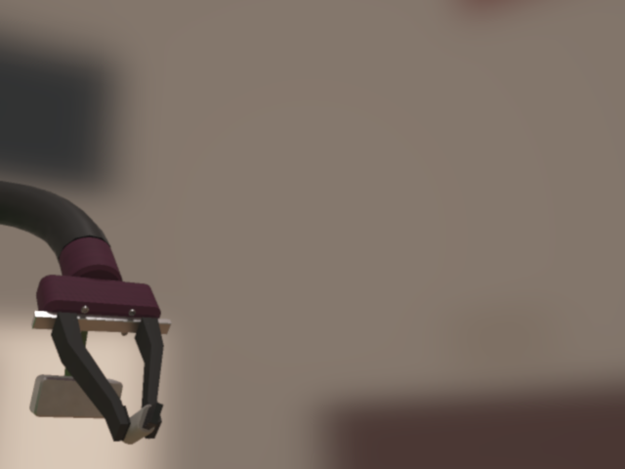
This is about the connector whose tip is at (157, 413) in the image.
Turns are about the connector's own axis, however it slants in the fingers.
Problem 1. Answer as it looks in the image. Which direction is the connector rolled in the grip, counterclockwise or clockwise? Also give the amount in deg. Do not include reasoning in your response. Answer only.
Clockwise, 22.5 degrees
